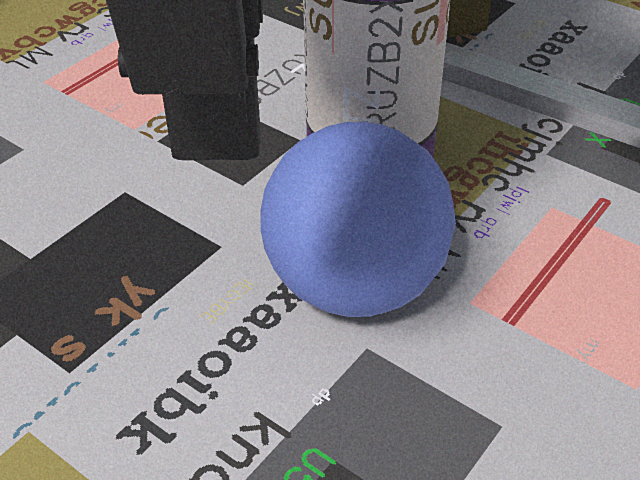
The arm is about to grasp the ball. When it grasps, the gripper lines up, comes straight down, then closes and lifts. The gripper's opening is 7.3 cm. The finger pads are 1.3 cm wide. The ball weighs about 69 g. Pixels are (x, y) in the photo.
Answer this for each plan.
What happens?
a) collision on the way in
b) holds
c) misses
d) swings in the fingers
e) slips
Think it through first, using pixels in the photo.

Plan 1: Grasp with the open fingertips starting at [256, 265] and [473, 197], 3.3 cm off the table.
Way in: clear.
The fingers overlap it by 2.7 cm from their tips.
Width at the pads: 5.9 cm
Once gripped, the pads press on it about 10° from head-on.
Weight: about 69 g
Center of mass: [357, 219], 0.9 cm horizontally from the middle of where it's gripped
The pads can hold that.
Answer: b
